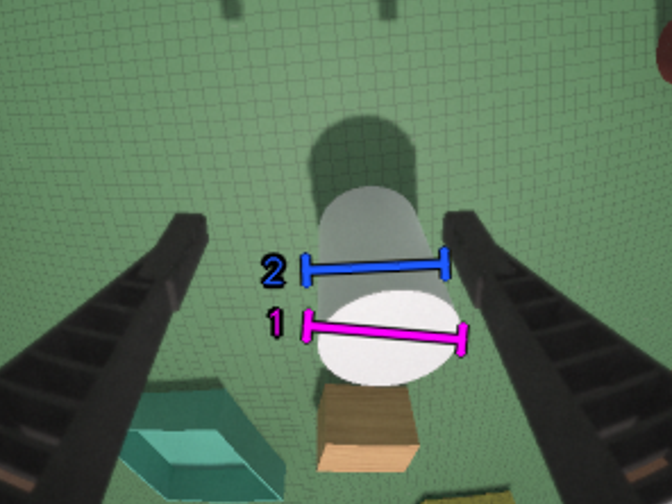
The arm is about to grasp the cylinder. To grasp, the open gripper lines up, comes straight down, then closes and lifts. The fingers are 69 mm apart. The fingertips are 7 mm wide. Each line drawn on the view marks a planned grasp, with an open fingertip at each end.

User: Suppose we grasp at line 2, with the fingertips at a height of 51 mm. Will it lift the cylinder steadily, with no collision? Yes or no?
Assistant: Yes
